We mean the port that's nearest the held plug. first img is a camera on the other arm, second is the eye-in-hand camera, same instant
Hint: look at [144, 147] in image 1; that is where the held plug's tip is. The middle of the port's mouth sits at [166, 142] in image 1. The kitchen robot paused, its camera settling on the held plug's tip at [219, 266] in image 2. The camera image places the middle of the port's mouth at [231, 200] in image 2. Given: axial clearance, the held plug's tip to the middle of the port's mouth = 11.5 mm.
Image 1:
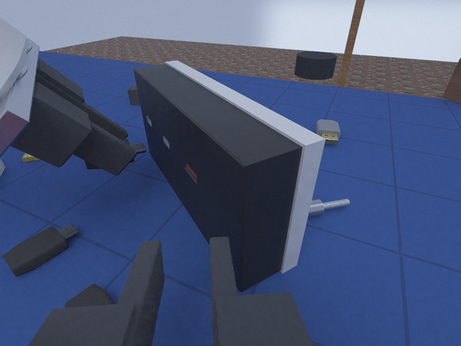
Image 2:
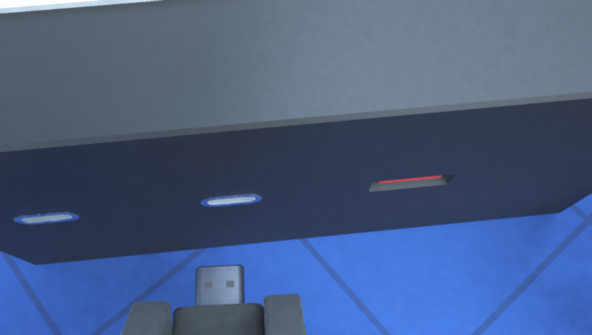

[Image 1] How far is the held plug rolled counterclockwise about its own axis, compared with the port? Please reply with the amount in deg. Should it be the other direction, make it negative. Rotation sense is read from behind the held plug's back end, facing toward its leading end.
-4
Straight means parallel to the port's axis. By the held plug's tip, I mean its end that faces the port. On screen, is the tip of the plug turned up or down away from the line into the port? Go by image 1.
down
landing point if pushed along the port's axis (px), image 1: [164, 142]
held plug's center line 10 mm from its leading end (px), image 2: [219, 326]
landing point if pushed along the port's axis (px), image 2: [217, 204]
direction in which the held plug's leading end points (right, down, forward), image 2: [-0.06, -0.91, 0.41]
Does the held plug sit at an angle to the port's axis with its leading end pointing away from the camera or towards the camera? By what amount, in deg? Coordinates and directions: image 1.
towards, 1°
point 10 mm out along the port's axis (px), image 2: [234, 255]
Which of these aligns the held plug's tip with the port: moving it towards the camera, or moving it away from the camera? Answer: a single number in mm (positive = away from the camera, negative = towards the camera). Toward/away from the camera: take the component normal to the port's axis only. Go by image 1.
-3
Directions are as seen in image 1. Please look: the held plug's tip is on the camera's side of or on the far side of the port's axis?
far side
